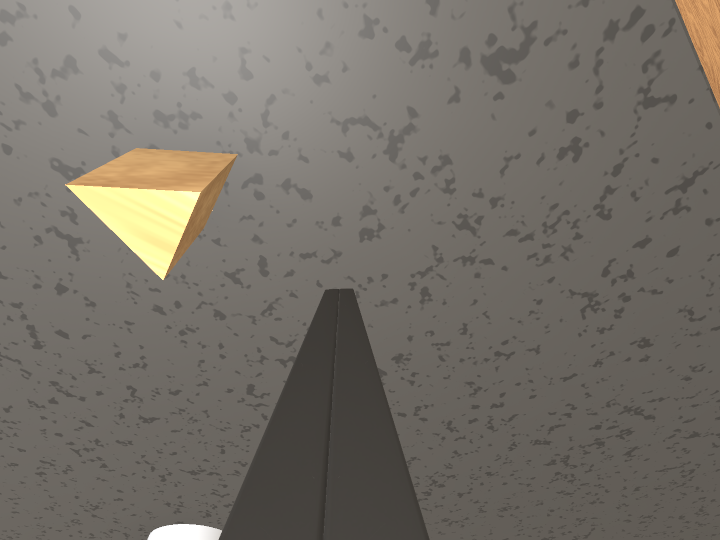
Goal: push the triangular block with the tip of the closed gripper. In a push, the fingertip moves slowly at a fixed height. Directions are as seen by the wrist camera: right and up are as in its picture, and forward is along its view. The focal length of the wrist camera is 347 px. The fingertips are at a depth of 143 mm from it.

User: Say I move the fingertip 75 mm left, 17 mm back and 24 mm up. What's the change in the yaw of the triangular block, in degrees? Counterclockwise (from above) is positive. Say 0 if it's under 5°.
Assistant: -57

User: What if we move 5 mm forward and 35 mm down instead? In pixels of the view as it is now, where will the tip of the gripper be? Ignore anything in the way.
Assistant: (341, 378)

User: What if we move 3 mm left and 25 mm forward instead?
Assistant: (337, 294)

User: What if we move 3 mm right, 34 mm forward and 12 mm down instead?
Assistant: (349, 317)

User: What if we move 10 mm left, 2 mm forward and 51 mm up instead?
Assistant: (317, 175)

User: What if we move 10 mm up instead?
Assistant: (340, 275)

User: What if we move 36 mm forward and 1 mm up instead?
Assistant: (344, 291)
